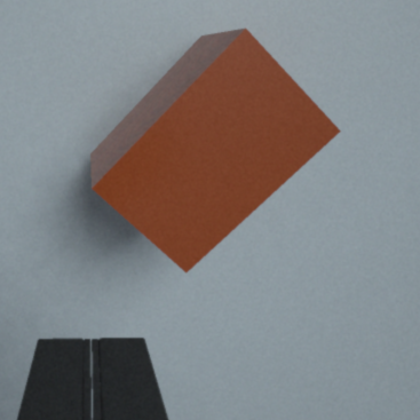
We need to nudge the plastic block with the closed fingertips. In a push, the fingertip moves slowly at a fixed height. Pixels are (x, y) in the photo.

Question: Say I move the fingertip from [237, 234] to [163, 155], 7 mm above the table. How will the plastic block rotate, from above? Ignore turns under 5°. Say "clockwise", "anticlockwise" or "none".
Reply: clockwise
